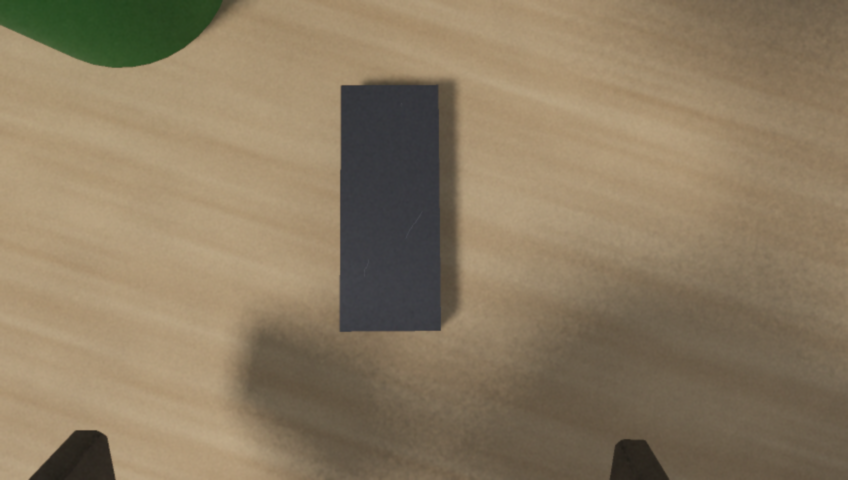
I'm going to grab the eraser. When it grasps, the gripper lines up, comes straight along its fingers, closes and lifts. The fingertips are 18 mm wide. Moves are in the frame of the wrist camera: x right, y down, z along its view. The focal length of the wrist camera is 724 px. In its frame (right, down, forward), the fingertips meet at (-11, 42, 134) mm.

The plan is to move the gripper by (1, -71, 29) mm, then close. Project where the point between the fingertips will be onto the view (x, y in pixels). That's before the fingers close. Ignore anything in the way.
(379, 115)

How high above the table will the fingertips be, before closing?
23 mm

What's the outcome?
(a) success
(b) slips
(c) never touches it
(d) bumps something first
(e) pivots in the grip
c

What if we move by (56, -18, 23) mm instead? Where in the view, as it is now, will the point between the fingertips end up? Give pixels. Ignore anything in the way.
(628, 351)
